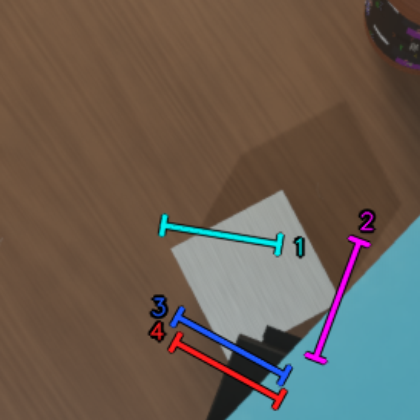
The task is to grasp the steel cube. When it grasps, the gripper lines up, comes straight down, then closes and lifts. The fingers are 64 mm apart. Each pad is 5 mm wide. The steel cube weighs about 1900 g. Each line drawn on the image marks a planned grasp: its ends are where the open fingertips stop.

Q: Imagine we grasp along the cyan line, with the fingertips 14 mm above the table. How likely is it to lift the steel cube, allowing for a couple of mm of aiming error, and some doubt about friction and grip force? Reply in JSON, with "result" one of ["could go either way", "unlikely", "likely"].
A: {"result": "unlikely"}
